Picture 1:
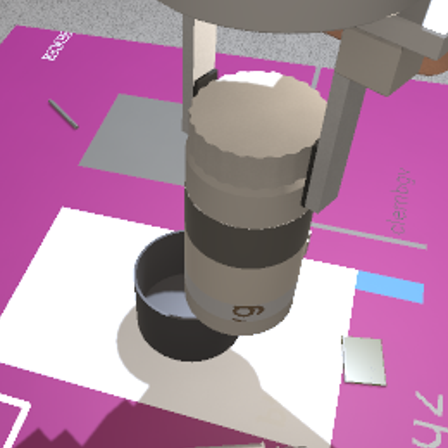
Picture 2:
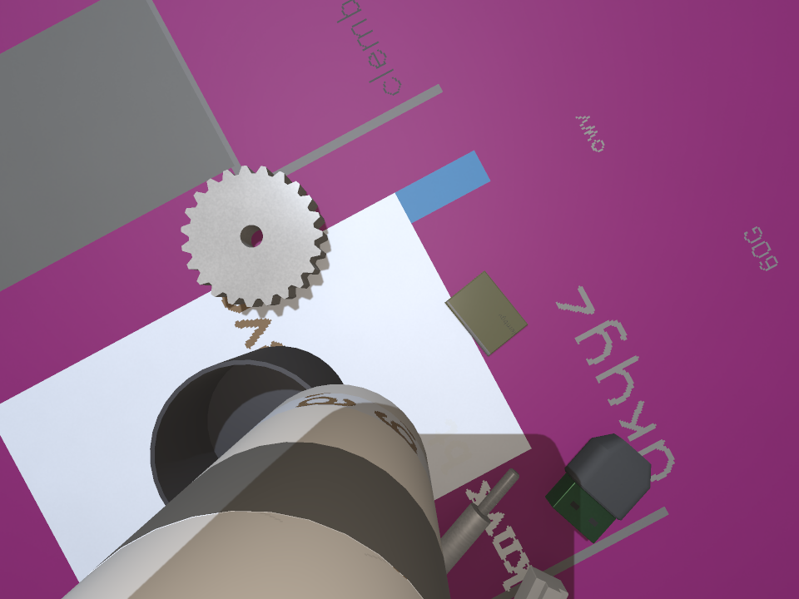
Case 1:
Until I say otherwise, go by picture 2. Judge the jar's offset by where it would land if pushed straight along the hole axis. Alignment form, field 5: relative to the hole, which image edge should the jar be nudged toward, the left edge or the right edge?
Left edge
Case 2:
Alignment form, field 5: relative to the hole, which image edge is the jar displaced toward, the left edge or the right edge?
Right edge
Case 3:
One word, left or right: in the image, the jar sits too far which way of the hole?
right
